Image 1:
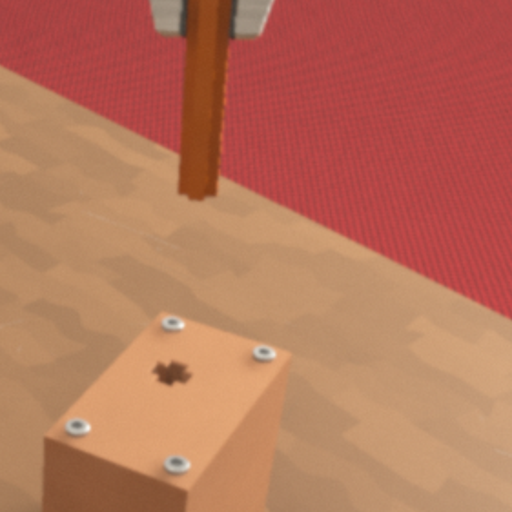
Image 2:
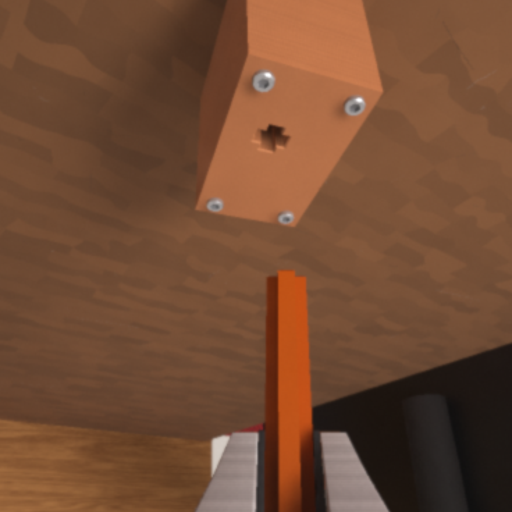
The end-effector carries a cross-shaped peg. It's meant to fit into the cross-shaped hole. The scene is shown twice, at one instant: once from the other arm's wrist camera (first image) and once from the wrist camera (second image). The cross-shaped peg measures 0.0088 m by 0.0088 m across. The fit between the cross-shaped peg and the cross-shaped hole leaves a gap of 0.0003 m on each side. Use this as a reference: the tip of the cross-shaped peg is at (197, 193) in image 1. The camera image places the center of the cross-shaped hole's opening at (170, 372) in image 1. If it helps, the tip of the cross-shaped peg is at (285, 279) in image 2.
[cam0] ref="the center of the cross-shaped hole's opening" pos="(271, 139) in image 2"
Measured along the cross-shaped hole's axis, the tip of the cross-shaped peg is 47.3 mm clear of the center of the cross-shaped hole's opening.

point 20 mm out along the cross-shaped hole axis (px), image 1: (178, 303)
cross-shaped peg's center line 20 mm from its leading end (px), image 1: (203, 108)
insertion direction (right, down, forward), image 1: [0.00, 0.80, 0.60]
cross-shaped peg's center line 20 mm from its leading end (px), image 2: (287, 362)
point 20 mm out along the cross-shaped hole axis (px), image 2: (274, 194)
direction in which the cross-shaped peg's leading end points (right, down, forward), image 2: [0.00, -0.84, 0.54]
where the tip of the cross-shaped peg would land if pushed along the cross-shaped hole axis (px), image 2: (276, 129)
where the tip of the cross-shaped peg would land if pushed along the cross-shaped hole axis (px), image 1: (178, 365)

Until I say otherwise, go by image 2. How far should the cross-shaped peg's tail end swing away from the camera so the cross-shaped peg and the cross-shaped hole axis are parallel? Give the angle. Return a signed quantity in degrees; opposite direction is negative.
3

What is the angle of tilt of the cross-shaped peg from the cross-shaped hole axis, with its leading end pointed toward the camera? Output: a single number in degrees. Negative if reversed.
-3

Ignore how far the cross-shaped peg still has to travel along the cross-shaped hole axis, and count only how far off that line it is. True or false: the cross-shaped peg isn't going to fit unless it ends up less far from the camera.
False

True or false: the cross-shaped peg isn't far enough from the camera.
True

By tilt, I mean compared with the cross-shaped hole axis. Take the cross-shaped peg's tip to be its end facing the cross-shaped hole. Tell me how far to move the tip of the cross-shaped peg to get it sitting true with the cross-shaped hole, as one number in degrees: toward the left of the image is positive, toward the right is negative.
2°

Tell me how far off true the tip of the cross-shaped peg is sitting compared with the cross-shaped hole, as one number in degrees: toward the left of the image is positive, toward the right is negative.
-2°

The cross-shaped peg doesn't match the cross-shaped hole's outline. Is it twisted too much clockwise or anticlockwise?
anticlockwise
